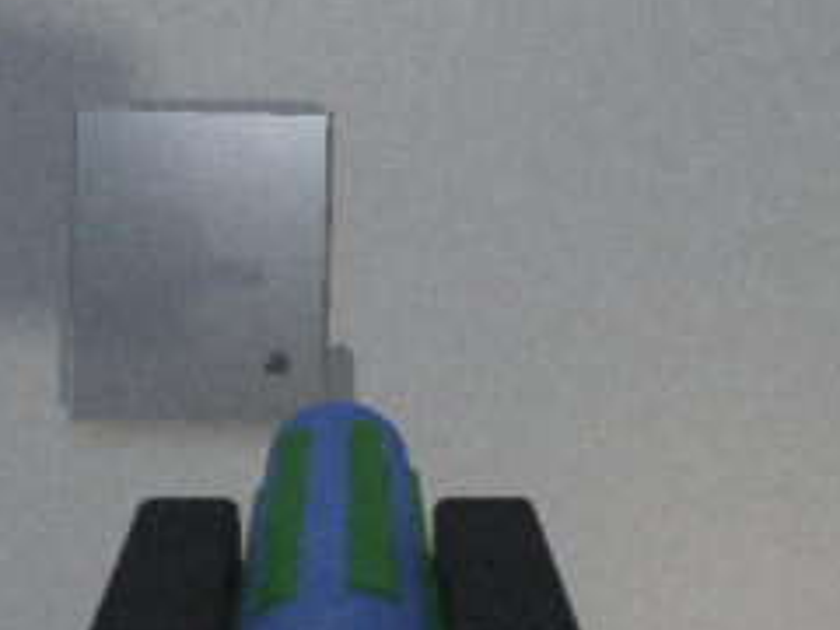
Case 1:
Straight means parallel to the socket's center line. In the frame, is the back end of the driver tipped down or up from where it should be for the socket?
down
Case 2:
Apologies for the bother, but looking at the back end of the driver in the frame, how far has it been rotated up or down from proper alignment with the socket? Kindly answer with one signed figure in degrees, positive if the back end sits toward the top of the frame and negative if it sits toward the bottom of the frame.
-17.3°
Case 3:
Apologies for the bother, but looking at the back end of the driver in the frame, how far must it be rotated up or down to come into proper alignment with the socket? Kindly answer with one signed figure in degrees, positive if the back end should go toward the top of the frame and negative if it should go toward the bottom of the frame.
+17.3°
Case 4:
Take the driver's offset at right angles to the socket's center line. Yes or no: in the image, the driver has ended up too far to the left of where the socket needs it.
No
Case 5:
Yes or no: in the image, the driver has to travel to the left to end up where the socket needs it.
Yes
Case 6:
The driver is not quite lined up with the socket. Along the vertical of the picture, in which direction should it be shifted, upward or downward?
Downward
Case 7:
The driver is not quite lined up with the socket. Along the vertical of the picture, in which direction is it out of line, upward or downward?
Upward
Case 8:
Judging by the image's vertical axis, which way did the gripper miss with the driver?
Up
